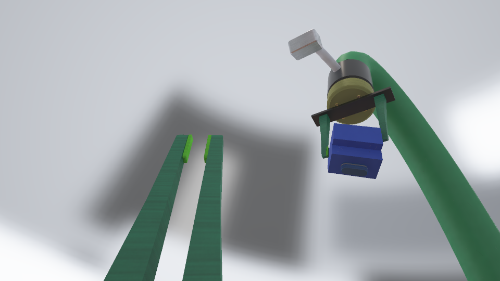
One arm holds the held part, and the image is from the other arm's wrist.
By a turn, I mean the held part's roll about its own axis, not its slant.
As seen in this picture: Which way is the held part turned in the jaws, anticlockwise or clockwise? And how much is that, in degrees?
Clockwise, 31 degrees
